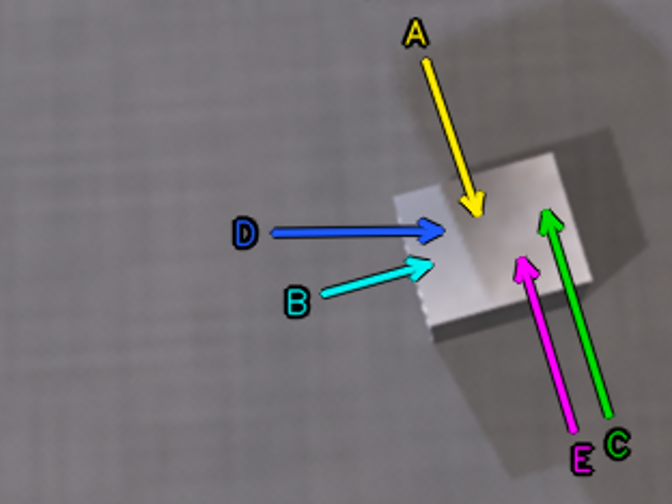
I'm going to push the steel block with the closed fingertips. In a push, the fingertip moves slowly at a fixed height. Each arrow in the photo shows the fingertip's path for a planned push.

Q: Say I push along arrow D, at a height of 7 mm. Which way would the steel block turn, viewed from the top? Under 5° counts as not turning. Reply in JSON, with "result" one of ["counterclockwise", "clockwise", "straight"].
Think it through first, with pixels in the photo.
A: The push goes from (274, 233) to (439, 230).
In the photo, it goes mostly right.
The center of mass is at (490, 252).
The push's line passes above the center of mass.
Pushing right, above the center of mass, turns it clockwise.
Answer: {"result": "clockwise"}
